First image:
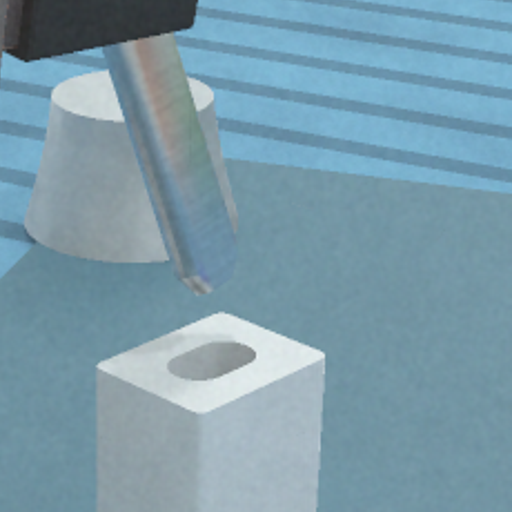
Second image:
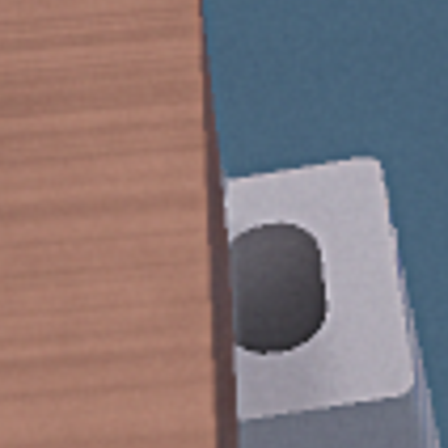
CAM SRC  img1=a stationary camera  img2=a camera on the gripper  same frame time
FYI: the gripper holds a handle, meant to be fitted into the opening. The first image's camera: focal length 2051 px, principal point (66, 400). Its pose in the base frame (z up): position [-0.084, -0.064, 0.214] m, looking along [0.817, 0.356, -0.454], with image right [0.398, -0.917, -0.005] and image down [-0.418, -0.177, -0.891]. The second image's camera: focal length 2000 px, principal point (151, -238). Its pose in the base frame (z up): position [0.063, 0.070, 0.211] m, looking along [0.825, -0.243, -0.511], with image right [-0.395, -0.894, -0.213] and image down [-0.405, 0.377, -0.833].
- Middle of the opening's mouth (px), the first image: (211, 360)
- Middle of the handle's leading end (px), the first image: (213, 284)
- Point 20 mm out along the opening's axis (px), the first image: (215, 243)
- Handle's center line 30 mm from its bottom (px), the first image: (158, 107)
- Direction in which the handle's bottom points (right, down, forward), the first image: [0.31, 0.88, 0.35]
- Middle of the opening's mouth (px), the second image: (272, 286)
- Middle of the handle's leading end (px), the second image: (206, 178)
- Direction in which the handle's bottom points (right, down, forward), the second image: [0.47, 0.66, 0.59]
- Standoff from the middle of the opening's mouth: 10.7 mm
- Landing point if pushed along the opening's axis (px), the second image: (229, 259)
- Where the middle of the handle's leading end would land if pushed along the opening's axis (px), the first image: (211, 344)
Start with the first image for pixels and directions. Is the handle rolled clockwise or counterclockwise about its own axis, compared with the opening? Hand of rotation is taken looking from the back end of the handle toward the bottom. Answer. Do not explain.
Counterclockwise
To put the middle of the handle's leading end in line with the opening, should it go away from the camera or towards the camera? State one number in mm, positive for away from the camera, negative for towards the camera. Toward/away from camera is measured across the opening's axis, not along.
-5.8
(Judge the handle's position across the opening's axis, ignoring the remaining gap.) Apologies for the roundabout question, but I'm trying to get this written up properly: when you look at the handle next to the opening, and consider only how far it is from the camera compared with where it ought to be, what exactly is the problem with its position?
It's too far from the camera
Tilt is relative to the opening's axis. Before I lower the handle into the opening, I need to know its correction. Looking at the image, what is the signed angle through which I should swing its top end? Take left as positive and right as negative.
-18°
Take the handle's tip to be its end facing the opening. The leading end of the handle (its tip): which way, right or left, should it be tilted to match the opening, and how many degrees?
Left, 18°
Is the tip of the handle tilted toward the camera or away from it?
toward
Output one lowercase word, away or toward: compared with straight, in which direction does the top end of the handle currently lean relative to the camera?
away
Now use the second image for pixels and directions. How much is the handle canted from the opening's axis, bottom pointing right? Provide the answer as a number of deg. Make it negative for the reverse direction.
+17
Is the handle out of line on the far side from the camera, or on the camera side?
On the far side from the camera, 4.7 mm.
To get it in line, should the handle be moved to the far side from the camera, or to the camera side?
To the camera side, 4.7 mm.
